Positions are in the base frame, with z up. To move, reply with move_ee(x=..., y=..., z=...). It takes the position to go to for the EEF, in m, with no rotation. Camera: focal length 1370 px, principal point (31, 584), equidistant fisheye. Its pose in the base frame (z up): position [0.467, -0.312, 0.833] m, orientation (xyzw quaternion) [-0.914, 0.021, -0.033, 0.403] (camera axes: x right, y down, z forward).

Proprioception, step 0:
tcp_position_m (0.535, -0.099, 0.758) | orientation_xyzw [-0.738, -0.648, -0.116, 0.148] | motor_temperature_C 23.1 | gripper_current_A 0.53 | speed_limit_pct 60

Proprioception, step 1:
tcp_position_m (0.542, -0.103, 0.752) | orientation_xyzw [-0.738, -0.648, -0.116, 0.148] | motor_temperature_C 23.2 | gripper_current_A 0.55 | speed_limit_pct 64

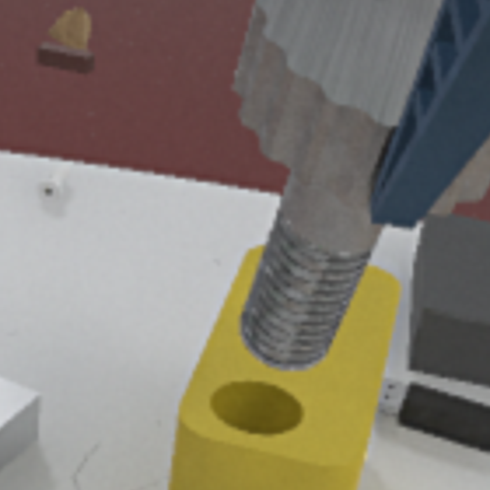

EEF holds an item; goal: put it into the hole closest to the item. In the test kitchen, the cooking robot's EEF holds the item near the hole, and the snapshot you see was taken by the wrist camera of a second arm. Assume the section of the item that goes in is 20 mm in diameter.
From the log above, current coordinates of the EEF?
(0.542, -0.103, 0.752)

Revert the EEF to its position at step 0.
move_ee(x=0.535, y=-0.099, z=0.758)

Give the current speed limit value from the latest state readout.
64%

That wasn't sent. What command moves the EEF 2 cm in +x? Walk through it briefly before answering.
Now at (0.542, -0.103, 0.752)
Move by (0.020, 0.000, 0.000)
x: 0.542 + 0.020 = 0.562
y: -0.103 + 0.000 = -0.103
z: 0.752 + 0.000 = 0.752
Answer: move_ee(x=0.562, y=-0.103, z=0.752)
